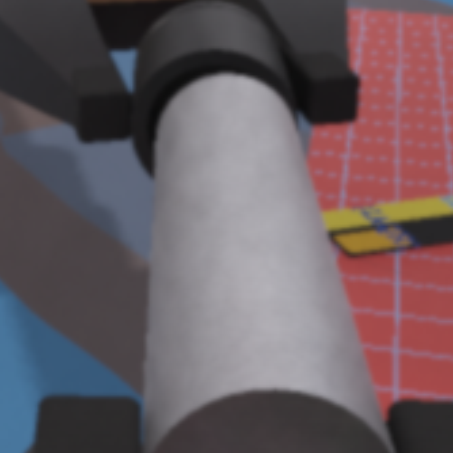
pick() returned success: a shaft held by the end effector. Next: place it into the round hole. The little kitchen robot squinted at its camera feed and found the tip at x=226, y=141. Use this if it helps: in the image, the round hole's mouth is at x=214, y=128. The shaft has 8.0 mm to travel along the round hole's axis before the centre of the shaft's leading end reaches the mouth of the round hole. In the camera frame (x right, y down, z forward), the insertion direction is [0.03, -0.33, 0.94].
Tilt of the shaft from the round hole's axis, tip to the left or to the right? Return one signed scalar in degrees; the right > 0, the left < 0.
0
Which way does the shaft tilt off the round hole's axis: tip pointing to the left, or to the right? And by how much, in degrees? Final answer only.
0°
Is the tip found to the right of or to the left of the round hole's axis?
Right
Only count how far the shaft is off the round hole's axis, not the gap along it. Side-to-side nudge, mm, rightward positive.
-2 mm
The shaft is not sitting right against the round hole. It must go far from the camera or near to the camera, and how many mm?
Far from the camera, by 1 mm.
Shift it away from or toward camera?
Away
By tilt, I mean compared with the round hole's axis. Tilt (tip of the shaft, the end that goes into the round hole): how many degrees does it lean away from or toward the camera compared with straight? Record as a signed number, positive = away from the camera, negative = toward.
4°
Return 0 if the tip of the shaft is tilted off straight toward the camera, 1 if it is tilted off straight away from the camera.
1
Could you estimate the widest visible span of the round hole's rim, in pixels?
135
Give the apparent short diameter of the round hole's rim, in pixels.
123
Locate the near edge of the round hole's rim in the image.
x=206, y=65
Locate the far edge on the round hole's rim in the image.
x=221, y=188
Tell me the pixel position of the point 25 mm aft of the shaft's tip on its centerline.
x=234, y=208
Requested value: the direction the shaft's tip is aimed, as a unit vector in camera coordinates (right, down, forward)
[0.05, -0.26, 0.96]
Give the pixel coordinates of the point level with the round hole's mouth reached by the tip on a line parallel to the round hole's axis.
x=223, y=120
